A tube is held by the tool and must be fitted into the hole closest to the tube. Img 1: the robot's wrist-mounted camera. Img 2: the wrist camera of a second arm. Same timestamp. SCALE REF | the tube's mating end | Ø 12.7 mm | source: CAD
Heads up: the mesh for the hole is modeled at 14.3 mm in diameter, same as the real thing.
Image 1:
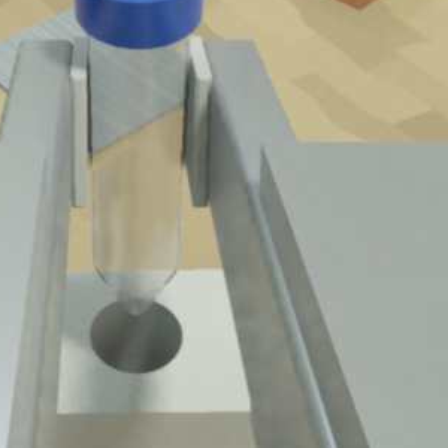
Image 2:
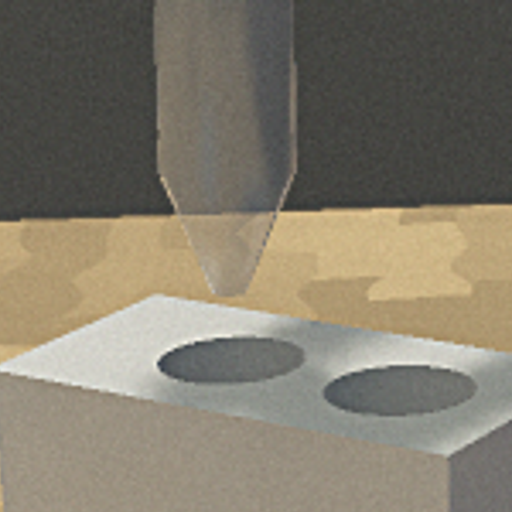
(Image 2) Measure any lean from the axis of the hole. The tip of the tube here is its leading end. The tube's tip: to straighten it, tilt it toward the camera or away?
Away, by 2°.
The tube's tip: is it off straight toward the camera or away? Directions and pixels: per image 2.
Toward, by 2°.
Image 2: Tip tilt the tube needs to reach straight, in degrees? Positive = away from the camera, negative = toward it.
+2°
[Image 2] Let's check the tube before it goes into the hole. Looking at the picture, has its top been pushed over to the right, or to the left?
Right
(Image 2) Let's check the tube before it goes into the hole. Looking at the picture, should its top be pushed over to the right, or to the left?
Left
